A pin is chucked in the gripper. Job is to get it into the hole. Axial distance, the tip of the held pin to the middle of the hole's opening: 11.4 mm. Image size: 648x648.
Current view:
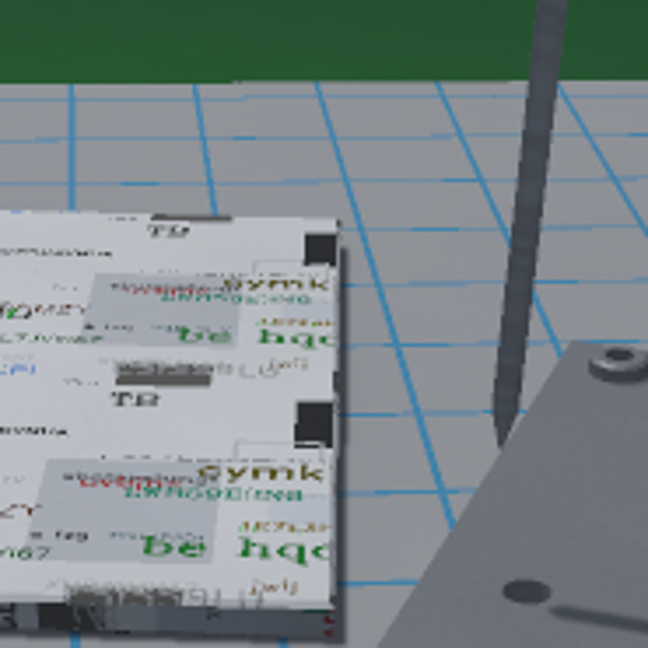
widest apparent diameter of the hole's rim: 50 px
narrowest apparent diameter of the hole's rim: 24 px
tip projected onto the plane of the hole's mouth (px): [490, 589]
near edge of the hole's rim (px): [526, 604]
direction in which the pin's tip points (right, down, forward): [-0.08, 0.90, 0.44]
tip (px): [500, 448]
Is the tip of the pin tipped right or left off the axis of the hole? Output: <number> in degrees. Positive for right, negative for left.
-2
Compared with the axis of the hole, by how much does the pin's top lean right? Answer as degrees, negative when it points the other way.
2
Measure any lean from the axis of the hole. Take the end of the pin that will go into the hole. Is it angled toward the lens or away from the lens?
Toward the lens
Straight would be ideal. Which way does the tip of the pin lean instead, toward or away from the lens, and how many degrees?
Toward the lens, 7°
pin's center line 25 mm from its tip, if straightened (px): [524, 100]
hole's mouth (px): [527, 591]
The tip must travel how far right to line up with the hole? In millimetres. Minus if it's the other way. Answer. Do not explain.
2.7
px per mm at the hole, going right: 13.6
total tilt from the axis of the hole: 7 degrees
